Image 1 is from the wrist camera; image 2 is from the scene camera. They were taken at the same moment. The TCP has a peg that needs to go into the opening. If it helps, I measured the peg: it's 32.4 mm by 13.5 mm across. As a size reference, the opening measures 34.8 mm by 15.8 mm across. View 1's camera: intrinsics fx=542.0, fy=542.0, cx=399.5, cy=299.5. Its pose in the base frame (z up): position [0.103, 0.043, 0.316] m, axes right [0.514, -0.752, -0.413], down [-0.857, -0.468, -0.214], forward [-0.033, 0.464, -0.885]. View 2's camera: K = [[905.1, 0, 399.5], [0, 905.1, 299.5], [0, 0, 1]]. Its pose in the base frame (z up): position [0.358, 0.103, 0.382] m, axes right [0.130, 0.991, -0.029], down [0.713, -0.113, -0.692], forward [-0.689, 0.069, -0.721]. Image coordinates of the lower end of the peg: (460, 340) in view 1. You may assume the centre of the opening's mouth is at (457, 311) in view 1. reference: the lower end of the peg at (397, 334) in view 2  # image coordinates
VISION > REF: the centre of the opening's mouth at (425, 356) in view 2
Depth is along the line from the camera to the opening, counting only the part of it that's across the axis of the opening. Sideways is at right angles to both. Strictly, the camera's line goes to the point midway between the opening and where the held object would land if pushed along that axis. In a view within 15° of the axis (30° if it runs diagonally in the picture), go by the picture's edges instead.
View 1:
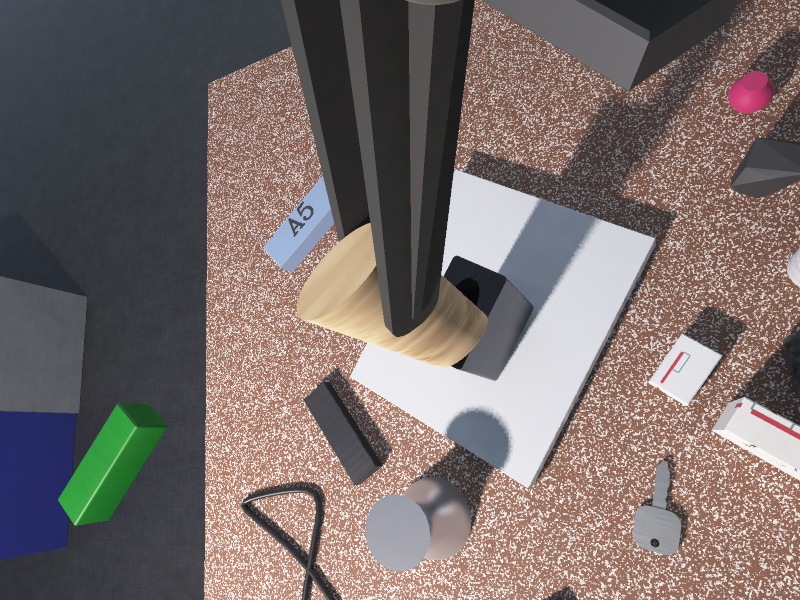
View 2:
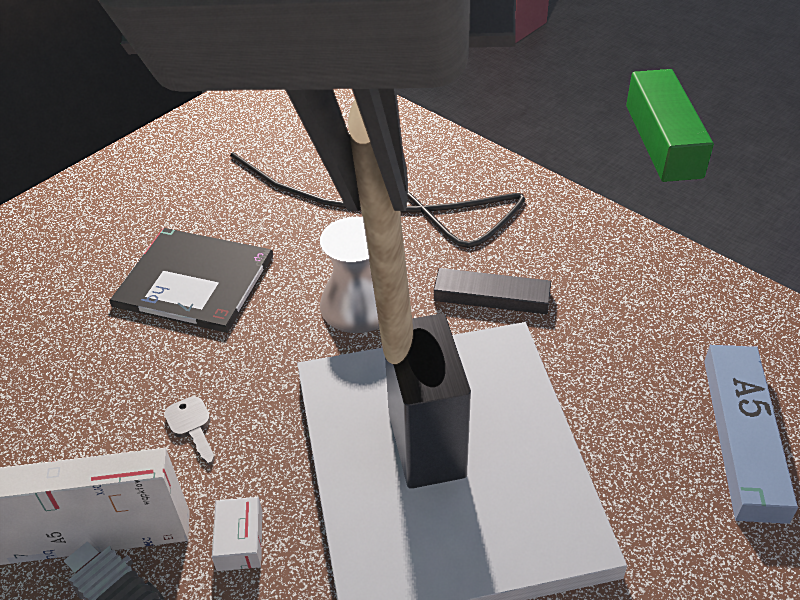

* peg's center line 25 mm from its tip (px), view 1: (445, 331)
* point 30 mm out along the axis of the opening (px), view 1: (434, 297)
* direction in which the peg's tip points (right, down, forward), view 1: [0.35, 0.21, 0.91]
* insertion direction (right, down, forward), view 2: [0.03, 0.69, 0.72]
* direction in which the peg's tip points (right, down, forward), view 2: [0.08, 0.66, 0.75]
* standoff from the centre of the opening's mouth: 4.5 mm
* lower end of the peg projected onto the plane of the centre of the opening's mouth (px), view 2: (397, 341)
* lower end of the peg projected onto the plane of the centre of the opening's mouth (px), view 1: (464, 341)

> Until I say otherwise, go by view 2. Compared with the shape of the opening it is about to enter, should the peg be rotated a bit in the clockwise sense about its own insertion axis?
No

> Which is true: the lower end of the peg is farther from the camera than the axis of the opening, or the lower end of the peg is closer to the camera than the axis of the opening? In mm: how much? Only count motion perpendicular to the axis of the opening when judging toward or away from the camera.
9.3 mm farther

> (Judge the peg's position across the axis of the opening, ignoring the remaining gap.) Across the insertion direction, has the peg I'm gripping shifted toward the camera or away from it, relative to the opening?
It has shifted away from the camera.

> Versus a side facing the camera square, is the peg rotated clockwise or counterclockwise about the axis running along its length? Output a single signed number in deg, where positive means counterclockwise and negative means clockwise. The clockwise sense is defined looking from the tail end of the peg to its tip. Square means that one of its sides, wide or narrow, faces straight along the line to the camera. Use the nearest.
-11

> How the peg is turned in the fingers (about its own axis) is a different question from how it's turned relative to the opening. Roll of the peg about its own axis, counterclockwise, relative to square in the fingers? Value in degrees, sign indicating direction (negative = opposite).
0

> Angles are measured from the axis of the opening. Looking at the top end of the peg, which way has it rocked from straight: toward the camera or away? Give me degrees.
Toward the camera, 2°

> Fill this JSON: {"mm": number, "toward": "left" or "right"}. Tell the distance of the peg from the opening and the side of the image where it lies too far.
{"mm": 12.0, "toward": "left"}

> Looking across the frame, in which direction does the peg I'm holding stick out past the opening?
To the left.
